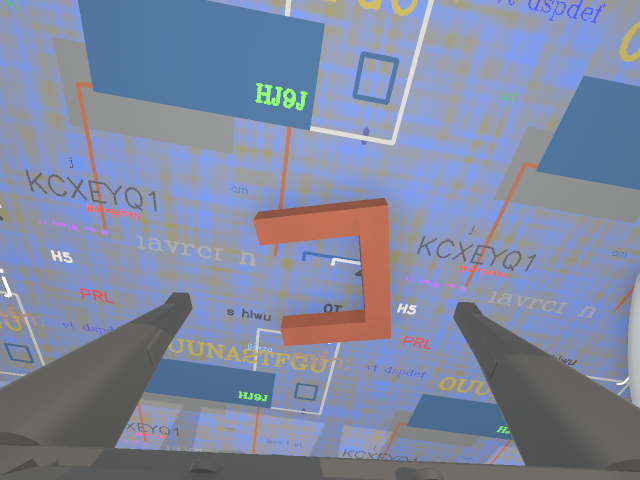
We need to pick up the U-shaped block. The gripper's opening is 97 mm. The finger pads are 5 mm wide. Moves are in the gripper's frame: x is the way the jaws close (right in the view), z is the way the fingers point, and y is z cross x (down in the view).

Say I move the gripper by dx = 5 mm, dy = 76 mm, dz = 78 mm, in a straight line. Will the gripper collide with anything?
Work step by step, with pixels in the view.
Path of the gripper's tip: [322, 305] to [328, 318]
Height above the table: 58 mm to -19 mm
After 82 mm, a finger hits the table at [402, 323].
Answer: Yes.

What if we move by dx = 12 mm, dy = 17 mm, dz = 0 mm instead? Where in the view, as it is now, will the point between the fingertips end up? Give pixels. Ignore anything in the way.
[351, 341]

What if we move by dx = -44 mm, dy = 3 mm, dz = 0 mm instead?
[205, 307]

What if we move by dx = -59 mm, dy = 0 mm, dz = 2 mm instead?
[165, 297]

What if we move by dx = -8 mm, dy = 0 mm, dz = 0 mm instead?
[301, 304]
